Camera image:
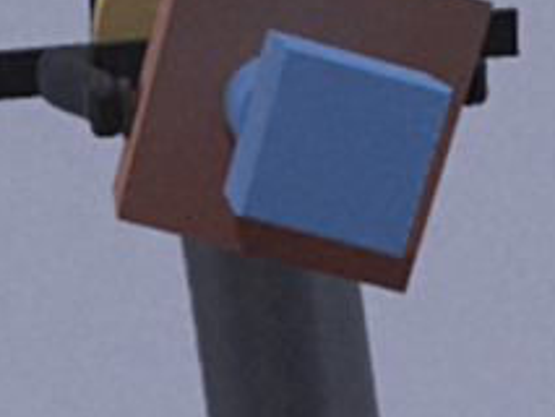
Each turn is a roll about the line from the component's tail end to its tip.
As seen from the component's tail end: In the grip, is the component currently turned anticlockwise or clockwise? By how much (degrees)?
20 degrees anticlockwise

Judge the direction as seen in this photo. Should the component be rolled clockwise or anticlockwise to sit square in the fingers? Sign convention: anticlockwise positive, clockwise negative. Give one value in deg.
20

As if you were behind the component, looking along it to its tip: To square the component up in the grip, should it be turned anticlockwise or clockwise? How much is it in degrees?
20 degrees clockwise
